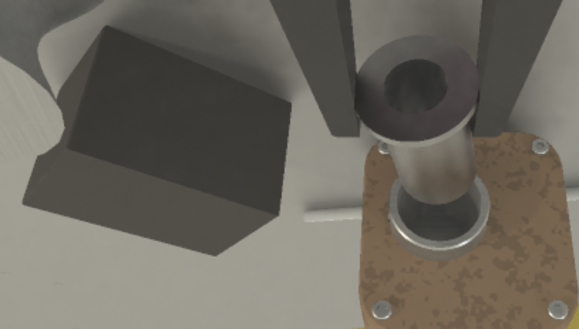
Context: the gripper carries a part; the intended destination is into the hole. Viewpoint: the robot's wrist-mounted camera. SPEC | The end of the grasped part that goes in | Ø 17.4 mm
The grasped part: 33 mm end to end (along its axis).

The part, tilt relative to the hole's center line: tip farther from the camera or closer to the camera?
Farther
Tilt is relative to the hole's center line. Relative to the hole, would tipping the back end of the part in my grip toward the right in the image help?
Yes
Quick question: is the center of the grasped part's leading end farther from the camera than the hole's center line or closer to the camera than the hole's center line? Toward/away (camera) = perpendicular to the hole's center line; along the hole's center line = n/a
Farther
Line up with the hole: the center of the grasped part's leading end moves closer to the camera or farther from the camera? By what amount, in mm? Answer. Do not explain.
3.3 mm closer
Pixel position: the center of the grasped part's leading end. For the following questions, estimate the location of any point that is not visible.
(438, 168)
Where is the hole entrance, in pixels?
(439, 201)
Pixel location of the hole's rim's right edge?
(481, 204)
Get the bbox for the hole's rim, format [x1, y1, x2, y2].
[396, 164, 481, 240]
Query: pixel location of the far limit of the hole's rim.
(441, 164)
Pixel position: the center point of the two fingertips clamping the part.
(416, 127)
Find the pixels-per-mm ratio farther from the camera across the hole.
3.9
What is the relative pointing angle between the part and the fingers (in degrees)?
9
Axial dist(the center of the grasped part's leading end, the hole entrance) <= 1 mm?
No
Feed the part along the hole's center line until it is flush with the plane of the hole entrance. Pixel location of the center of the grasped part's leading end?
(436, 189)
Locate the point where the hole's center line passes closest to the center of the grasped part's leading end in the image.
(440, 181)
